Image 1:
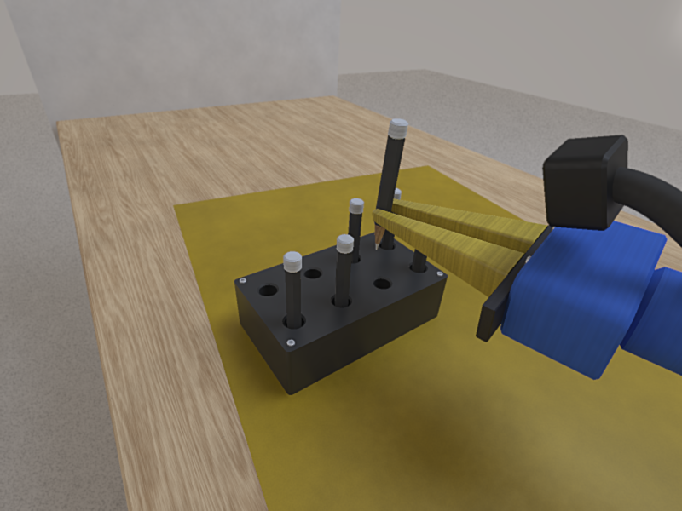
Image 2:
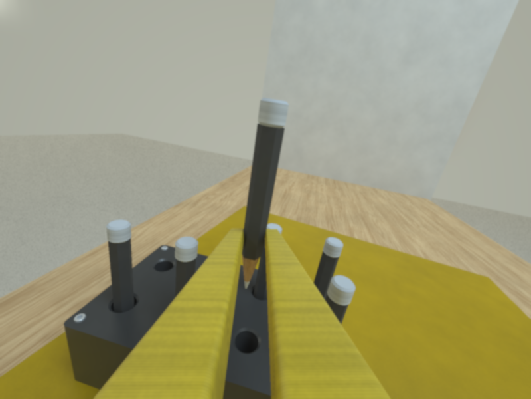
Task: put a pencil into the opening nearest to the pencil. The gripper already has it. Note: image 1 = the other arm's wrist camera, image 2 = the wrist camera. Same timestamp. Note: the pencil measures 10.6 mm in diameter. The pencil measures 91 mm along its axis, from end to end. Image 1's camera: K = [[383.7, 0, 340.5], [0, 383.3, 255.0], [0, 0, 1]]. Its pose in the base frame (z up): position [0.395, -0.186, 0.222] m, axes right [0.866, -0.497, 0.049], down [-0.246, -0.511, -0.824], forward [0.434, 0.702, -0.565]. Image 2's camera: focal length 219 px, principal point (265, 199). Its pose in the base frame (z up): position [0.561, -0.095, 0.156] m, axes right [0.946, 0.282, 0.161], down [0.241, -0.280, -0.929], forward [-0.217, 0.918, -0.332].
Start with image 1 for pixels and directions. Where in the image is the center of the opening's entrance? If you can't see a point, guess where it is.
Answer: (382, 282)
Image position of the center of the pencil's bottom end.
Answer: (376, 249)
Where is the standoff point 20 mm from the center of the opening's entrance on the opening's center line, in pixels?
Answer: (385, 261)
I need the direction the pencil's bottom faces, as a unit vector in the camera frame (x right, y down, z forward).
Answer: [-0.09, 0.79, 0.60]
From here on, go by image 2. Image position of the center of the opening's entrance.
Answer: (246, 340)
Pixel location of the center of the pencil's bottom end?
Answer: (245, 287)
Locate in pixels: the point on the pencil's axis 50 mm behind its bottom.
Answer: (259, 201)
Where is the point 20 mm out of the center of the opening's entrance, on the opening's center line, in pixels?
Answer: (252, 312)
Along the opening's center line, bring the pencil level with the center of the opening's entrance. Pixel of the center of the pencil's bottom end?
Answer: (239, 329)
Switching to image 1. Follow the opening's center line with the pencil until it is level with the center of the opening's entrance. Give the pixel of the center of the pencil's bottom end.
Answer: (372, 282)
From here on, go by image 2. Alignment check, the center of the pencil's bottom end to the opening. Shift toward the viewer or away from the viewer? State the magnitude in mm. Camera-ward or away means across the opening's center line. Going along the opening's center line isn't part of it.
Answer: Toward, 5.3 mm
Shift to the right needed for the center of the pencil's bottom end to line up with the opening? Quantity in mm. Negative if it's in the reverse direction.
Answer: +5.4
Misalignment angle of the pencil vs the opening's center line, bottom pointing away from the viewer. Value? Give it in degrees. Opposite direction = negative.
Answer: +4
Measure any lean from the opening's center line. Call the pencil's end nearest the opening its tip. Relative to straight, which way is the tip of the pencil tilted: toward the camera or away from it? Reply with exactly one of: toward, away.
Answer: away
